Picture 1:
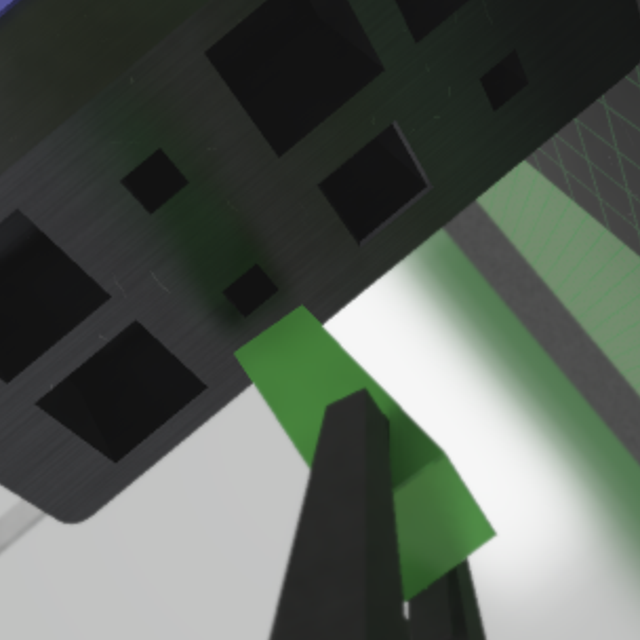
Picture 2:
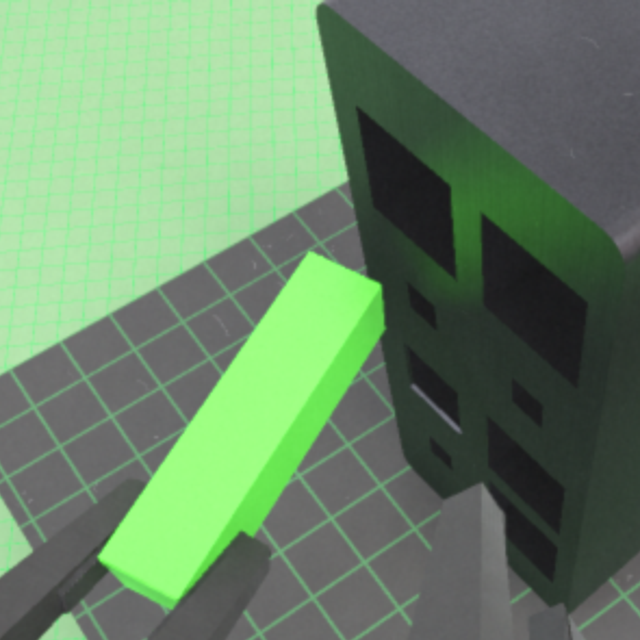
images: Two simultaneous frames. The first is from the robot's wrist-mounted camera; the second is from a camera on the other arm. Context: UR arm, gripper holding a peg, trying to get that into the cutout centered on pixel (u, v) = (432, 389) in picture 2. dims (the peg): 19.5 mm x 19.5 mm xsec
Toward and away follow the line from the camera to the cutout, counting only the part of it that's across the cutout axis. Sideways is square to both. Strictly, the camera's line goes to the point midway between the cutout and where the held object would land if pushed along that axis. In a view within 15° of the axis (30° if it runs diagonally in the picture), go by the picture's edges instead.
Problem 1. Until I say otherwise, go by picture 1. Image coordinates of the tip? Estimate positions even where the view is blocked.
[289, 359]

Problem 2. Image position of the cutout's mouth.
[377, 186]

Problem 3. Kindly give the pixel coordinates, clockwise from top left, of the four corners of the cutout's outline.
[321, 185], [394, 125], [429, 187], [361, 243]

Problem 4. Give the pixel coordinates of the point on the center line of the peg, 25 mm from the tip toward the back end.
[318, 396]

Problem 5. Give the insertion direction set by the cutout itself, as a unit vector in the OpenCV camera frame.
[-0.48, -0.60, 0.64]

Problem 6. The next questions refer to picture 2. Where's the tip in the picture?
[349, 290]

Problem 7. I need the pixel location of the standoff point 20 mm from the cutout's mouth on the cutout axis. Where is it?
[378, 430]

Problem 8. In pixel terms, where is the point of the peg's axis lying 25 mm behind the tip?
[297, 368]

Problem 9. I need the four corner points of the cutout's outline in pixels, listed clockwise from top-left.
[405, 344], [455, 392], [458, 431], [411, 385]

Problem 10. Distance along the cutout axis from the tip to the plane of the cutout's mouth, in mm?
11.5 mm

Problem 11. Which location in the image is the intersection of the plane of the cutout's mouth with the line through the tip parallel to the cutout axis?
[385, 265]

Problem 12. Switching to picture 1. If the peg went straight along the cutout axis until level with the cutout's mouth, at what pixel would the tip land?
[269, 333]

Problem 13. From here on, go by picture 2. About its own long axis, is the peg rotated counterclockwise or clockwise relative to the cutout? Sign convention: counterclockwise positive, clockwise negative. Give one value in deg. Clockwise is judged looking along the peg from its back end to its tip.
-6

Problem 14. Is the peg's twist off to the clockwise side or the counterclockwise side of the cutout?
clockwise

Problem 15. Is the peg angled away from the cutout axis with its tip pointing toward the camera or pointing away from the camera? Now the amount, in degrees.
9° away

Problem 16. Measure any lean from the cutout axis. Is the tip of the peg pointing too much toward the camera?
No

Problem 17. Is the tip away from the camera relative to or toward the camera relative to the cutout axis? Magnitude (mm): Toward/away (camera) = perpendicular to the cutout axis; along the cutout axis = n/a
28.3 mm toward

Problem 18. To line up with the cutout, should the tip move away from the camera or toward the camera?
away
